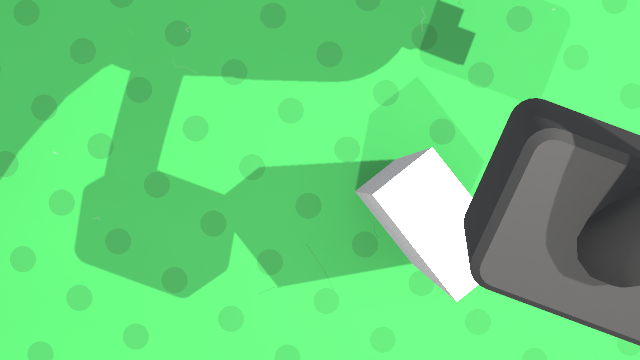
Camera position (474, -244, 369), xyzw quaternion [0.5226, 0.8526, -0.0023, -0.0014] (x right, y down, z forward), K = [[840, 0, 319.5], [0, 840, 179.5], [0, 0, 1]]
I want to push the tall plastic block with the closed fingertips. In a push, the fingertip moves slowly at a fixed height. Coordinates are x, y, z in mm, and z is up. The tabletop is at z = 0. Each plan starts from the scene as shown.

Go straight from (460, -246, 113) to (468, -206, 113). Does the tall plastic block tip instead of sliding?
Yes.

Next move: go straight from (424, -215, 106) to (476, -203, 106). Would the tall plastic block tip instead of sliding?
Yes
